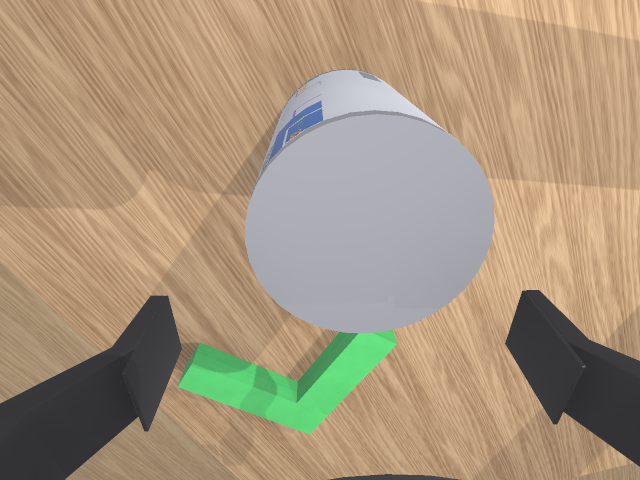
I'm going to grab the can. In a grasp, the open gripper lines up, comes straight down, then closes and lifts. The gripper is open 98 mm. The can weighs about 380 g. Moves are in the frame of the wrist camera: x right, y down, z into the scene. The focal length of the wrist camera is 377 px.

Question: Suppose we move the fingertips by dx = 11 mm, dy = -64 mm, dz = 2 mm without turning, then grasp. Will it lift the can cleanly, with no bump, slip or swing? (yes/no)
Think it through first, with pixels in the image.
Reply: Open fingertips: (214, 104) and (546, 100)
Their height above the table: 91 mm
Way in: clear.
The fingers overlap it by 19 mm from their tips.
They meet a corner or a slope.
That's too steep for friction to hold.
Answer: no

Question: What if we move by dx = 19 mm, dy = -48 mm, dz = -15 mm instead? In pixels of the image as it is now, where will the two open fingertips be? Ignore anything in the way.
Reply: (229, 142) and (618, 138)

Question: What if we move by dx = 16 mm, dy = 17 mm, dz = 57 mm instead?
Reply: (260, 333) and (482, 330)

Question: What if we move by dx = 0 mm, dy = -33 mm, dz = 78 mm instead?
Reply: (235, 222) and (432, 219)

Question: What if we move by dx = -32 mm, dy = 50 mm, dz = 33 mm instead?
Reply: (125, 436) and (384, 432)
